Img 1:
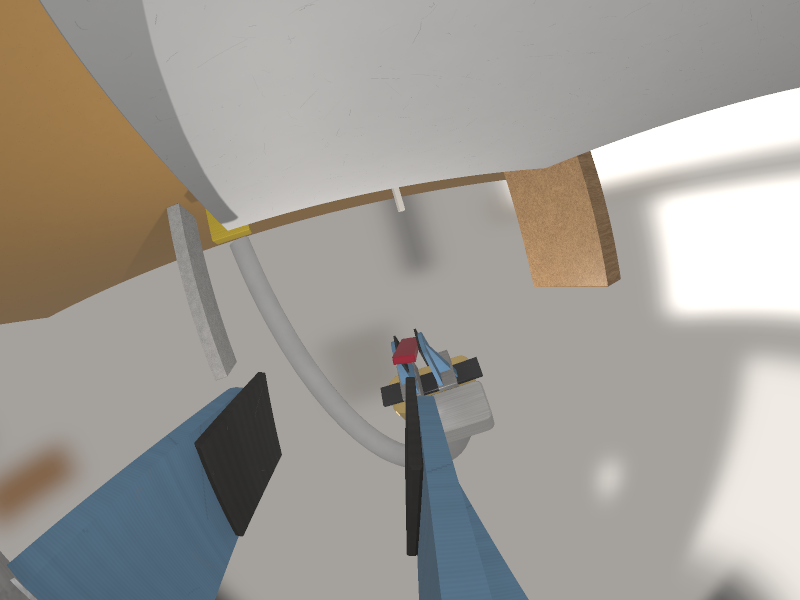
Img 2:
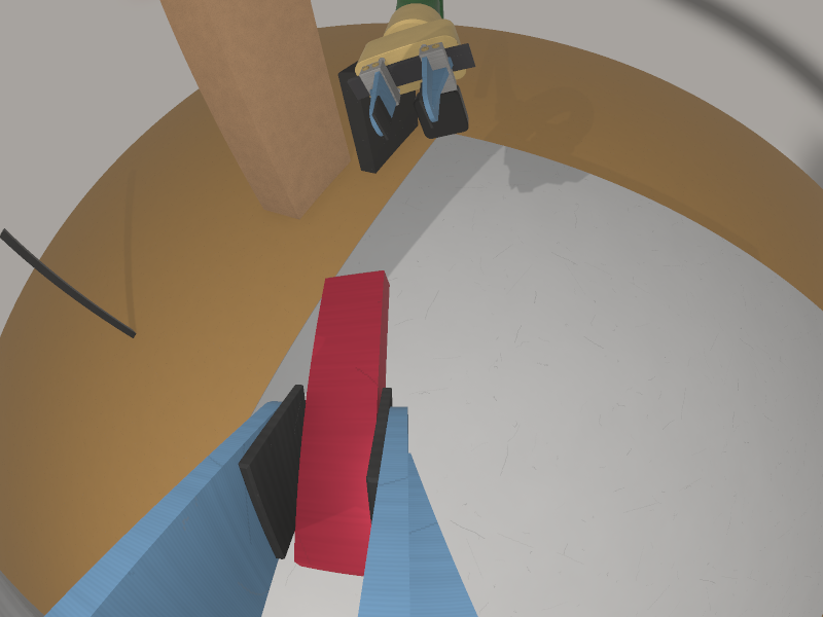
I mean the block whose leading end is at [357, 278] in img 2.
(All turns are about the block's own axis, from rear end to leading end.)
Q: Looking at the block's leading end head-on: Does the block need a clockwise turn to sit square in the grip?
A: No
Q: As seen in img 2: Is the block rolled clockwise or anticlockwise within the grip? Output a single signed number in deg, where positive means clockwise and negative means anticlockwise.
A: -11
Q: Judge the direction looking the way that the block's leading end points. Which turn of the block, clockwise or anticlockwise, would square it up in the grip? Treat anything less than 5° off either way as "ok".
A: Clockwise
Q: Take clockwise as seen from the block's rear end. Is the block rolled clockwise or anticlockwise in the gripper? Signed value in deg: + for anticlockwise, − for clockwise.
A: +11
